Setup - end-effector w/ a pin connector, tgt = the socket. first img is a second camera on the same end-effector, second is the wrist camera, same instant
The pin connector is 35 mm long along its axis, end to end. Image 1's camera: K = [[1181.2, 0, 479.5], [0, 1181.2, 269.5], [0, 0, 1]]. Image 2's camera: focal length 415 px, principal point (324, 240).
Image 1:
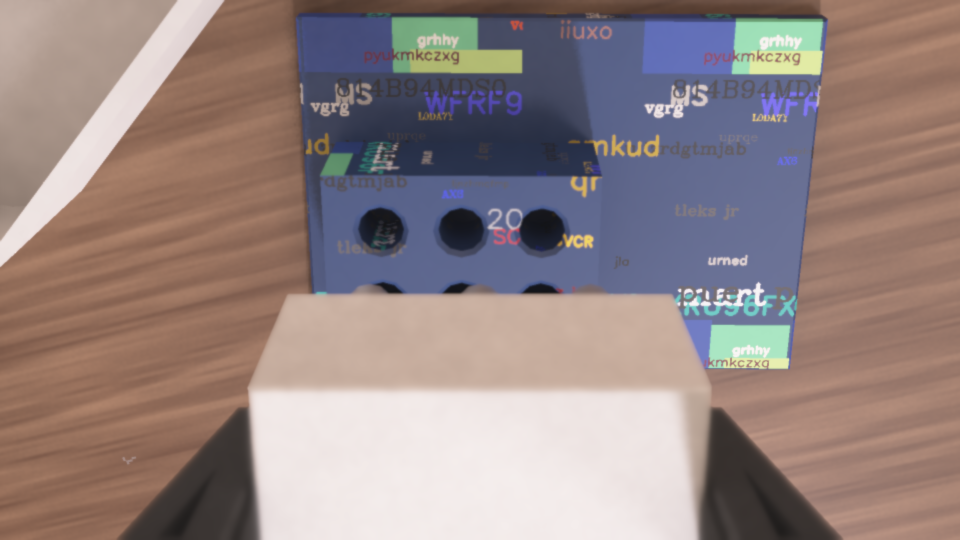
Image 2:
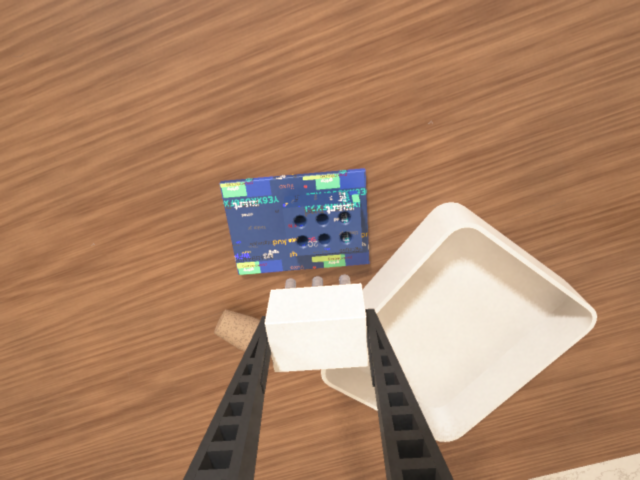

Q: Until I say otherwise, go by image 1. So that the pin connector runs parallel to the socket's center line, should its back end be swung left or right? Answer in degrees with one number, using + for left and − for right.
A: 1
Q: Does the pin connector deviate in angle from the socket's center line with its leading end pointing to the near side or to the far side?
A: Far side
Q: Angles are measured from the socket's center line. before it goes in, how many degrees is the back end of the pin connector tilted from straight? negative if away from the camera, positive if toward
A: +2°
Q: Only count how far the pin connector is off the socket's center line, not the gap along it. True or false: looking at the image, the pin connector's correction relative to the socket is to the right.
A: False
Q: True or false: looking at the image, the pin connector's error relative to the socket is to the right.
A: True
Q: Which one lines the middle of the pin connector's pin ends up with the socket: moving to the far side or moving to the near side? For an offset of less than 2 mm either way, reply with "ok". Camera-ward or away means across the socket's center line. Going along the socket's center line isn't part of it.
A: Far side
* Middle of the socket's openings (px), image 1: (461, 268)
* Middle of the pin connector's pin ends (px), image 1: (480, 355)
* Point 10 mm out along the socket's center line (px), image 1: (459, 295)
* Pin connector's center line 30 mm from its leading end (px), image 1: (480, 495)
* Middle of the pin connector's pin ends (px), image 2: (318, 291)
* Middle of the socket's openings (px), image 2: (323, 229)
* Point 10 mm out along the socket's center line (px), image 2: (323, 238)
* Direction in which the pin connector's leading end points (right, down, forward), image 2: [-0.01, -0.48, 0.88]
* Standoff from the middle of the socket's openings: 46.9 mm
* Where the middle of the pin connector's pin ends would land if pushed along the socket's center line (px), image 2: (318, 244)
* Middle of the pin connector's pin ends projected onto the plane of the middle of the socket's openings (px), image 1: (486, 214)
